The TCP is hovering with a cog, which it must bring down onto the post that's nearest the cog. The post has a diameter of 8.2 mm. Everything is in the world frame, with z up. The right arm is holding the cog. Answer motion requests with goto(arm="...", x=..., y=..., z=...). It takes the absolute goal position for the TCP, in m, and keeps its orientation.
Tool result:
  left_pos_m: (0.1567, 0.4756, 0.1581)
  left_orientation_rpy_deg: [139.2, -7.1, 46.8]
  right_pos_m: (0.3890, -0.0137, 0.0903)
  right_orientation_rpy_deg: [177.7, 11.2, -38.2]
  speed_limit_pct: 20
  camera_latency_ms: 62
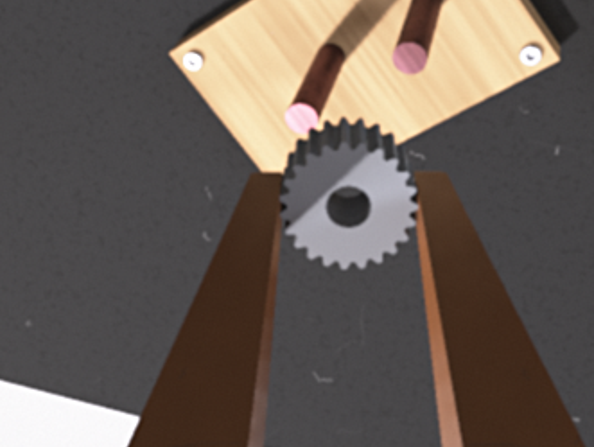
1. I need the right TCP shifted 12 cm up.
goto(arm="right", x=0.3890, y=-0.0137, z=0.2103)

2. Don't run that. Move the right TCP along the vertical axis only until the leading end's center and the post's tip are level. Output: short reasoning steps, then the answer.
Now at (0.3890, -0.0137, 0.0903)
Move by (0.0000, 0.0000, -0.0428)
x: 0.3890 + 0.0000 = 0.3890
y: -0.0137 + 0.0000 = -0.0137
z: 0.0903 - 0.0428 = 0.0475
Answer: goto(arm="right", x=0.3890, y=-0.0137, z=0.0475)
